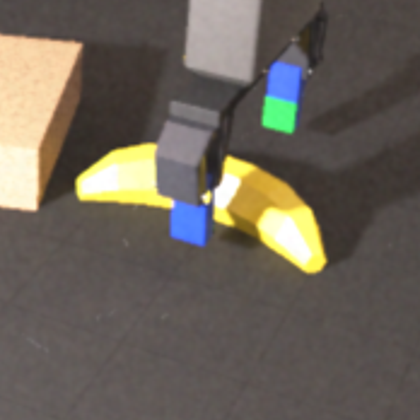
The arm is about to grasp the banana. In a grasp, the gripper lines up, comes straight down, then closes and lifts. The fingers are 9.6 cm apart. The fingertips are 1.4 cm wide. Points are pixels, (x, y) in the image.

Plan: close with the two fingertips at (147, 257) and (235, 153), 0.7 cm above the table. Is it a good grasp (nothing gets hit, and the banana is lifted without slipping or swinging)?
Yes.
